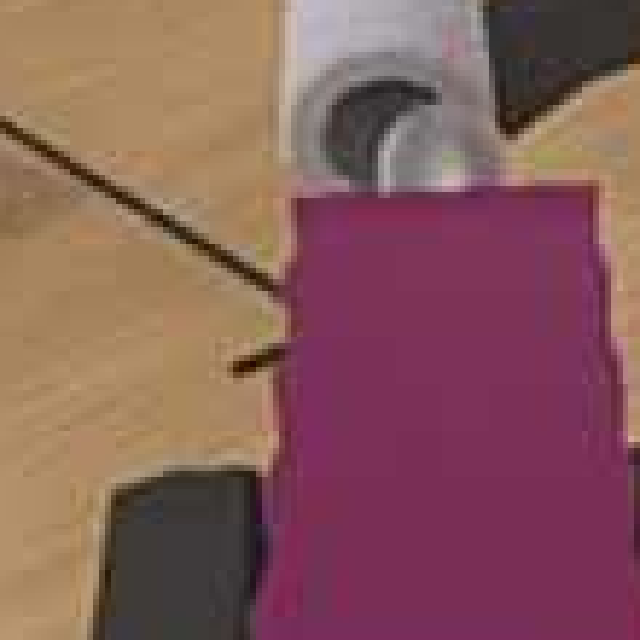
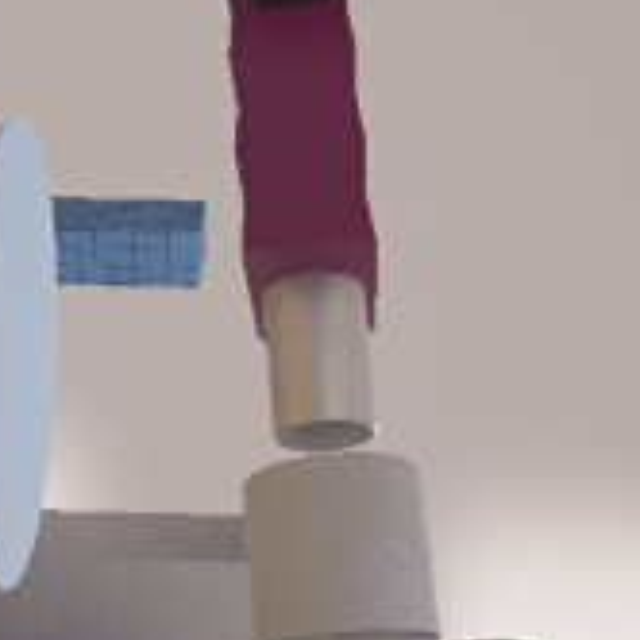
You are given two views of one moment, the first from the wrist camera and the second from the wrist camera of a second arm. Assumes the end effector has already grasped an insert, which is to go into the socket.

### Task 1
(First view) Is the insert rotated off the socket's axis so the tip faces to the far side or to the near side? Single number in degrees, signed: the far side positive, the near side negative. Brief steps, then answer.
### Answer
Tip at (444, 154)
30 mm back along its center line: (453, 543)
If it were straight, that would be at (477, 549)
The difference has a component of 7.5 px to the near side
At about 18.81 px/mm, that's 7.5 / 18.81 = 0.4 mm
Its back end leans asin(0.4 / 30) = 1° that way, so its tip points to the far side
So: 1
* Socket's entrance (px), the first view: (388, 138)
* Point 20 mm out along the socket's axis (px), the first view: (398, 370)
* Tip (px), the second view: (325, 436)
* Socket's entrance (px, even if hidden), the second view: (330, 475)
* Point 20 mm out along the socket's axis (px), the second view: (303, 199)
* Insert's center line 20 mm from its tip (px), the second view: (302, 161)
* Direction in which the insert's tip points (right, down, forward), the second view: [0.05, 0.92, -0.38]
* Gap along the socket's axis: 1.8 mm
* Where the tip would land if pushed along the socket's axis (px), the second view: (328, 464)
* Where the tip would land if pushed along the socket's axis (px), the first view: (443, 136)
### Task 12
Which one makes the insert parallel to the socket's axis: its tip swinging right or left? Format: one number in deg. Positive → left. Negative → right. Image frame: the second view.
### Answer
-1
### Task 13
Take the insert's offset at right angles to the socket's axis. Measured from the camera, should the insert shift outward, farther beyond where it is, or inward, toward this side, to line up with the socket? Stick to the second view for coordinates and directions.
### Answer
Outward
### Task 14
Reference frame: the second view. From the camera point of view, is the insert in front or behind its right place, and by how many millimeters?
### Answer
In front, 2.9 mm
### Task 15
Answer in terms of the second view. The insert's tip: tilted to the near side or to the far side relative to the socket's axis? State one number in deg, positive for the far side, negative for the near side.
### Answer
-2
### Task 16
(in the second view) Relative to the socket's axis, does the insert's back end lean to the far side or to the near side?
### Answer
Far side
